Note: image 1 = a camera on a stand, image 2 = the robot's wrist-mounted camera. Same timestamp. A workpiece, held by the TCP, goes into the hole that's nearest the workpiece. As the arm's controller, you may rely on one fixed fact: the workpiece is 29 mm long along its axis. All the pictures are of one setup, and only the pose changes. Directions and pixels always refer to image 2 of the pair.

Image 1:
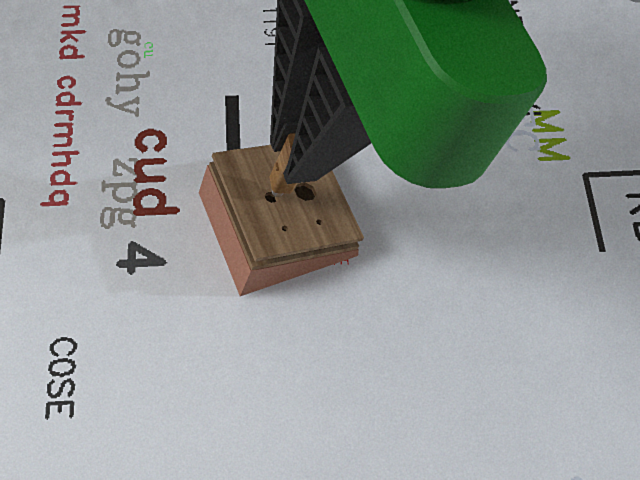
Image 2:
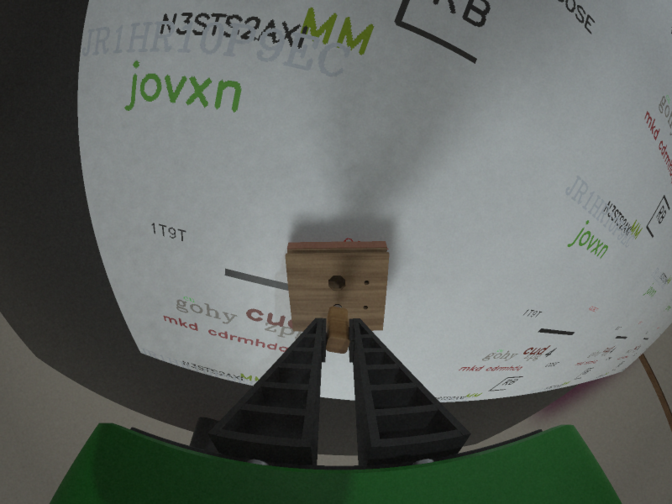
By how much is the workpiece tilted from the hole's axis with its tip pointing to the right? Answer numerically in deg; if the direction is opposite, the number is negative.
0
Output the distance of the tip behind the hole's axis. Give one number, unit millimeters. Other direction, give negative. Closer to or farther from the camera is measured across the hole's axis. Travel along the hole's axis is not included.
-1.6
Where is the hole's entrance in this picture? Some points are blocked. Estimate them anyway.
(337, 308)
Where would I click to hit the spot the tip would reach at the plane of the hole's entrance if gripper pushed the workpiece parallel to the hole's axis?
(337, 305)
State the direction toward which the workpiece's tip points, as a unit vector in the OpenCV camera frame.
[0.00, -0.33, 0.94]
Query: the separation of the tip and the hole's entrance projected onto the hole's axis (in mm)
2.3

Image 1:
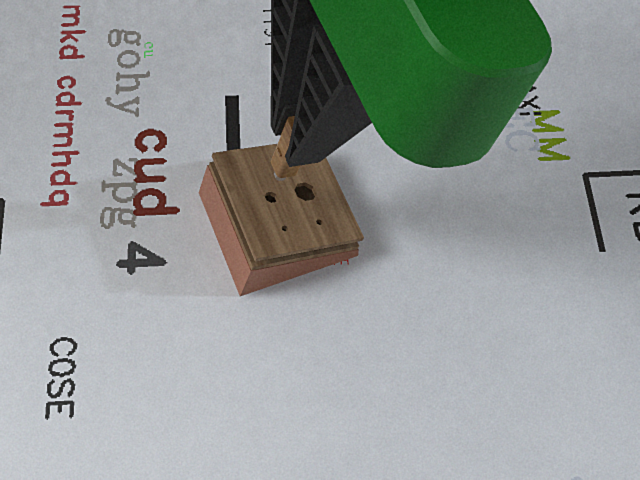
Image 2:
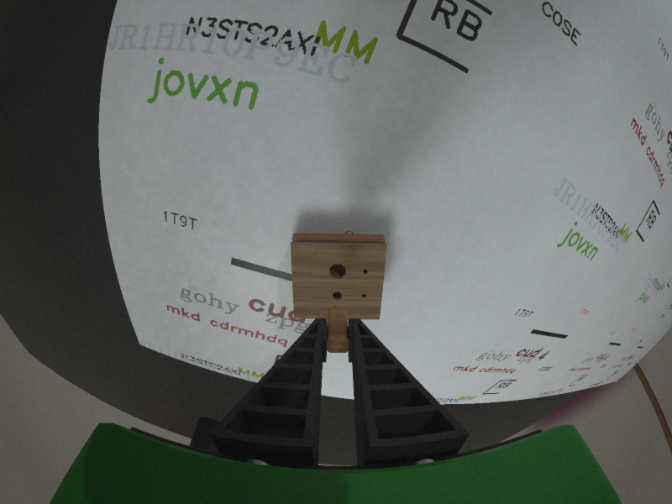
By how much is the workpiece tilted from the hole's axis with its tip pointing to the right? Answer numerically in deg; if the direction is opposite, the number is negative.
0
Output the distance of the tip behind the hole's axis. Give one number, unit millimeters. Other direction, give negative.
0.0
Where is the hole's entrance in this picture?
(337, 295)
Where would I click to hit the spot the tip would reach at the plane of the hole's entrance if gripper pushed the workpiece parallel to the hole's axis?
(337, 295)
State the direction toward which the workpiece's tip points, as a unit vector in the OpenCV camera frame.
[0.00, -0.33, 0.94]
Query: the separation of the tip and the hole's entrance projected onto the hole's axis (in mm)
12.6

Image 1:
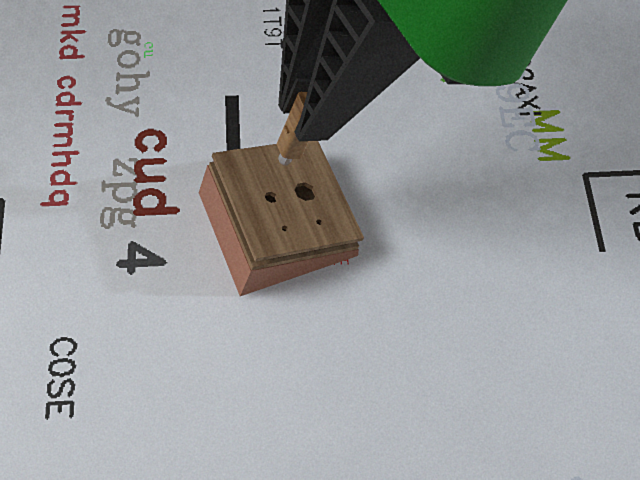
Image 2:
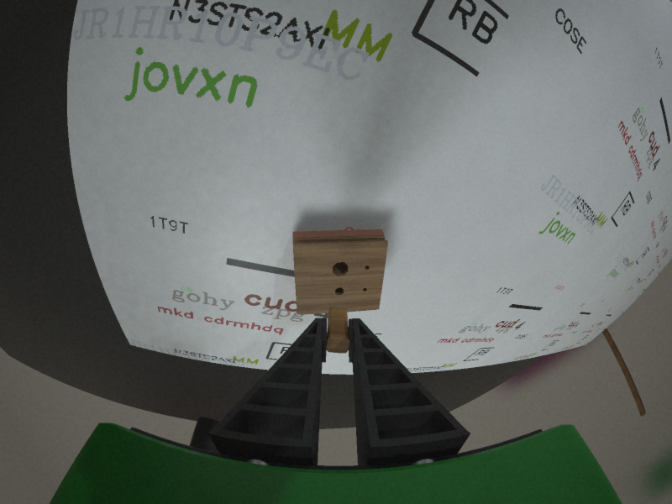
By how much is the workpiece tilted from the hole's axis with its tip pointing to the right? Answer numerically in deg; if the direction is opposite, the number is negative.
6
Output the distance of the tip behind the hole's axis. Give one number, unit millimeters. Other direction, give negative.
-2.6
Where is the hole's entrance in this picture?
(339, 291)
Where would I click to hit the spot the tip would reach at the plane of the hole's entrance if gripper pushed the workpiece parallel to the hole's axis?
(333, 288)
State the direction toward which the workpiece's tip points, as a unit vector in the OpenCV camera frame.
[0.00, -0.33, 0.94]
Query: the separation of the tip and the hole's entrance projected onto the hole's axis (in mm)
16.7
